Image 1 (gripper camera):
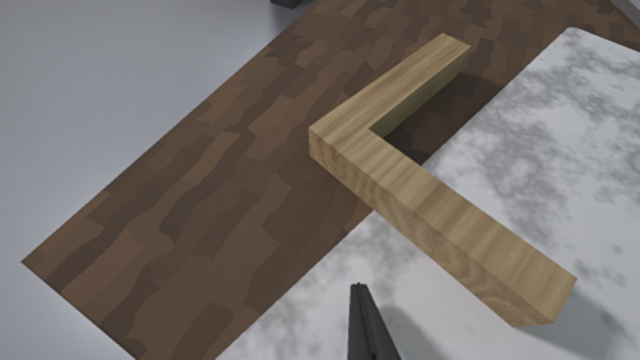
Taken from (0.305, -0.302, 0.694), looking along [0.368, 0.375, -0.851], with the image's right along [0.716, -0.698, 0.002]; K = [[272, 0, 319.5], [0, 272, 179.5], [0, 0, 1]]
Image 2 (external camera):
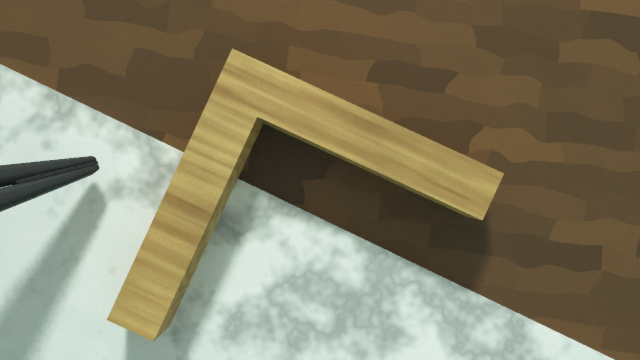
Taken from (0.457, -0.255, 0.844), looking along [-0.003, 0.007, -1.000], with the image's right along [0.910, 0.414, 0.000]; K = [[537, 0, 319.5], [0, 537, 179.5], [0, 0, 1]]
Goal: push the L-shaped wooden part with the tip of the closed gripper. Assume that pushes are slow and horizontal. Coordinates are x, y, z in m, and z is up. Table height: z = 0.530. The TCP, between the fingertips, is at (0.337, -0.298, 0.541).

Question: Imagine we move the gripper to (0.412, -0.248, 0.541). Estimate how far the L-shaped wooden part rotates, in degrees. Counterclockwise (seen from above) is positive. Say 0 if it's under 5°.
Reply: -7
